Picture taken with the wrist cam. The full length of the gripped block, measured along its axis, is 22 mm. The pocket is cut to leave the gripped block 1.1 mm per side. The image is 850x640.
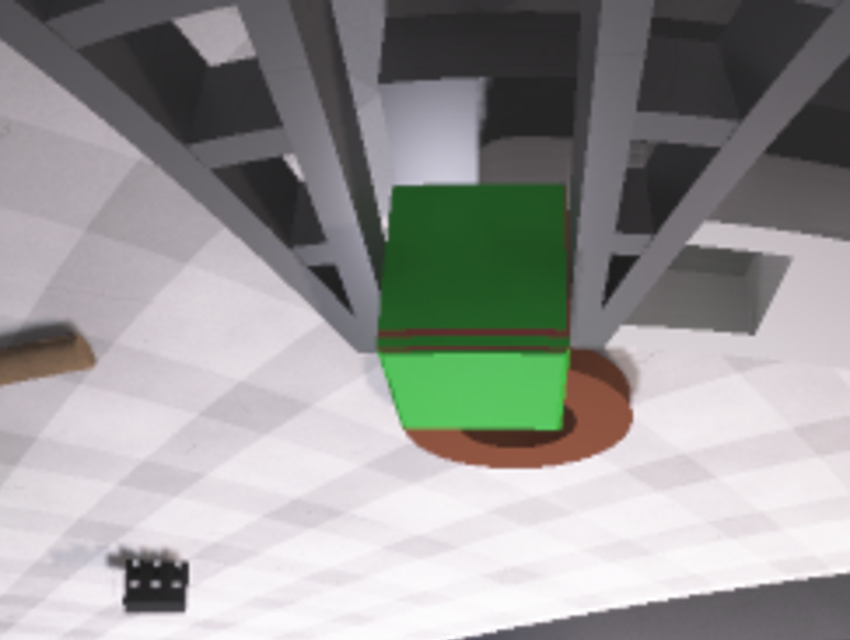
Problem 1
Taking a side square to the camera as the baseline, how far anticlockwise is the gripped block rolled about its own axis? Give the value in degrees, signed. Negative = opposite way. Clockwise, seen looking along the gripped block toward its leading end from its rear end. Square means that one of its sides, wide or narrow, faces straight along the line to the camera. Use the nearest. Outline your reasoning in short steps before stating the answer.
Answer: Across its leading end, its midline runs from (407, 231) to (558, 231)
Square to the camera, that would run from (407, 228) to (557, 233)
So it's rolled about 4° anticlockwise
Answer: 4
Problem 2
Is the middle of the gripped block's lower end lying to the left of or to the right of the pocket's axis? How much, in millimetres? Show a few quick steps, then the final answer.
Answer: Leading end at (482, 229), pocket at (703, 291)
Gap along the axis ≈ 5.4 mm
Pushed straight in, it lands at (482, 197)
Its miss has a component of 210.4 px to the left
Scale that way ≈ 8.22 px/mm
Offset = 210.4 / 8.22 = 25.6 mm
Answer: left, 25.6 mm
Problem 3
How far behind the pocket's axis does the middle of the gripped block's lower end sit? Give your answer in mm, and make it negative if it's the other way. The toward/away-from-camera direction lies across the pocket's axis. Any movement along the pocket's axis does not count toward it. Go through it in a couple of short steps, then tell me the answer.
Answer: Leading end at (482, 229), pocket at (703, 291)
Gap along the axis ≈ 5.4 mm
Pushed straight in, it lands at (482, 197)
Its miss has a component of 105.0 px toward the viewer
Scale that way ≈ 4.9 px/mm
Offset = 105.0 / 4.9 = 21.4 mm
Answer: -21.4
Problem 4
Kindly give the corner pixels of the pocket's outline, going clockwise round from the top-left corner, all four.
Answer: (639, 241), (793, 256), (755, 335), (621, 325)
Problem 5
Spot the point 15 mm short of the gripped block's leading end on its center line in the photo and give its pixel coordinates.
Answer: (478, 335)
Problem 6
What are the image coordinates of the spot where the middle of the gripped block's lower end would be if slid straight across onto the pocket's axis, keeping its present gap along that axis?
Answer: (707, 322)
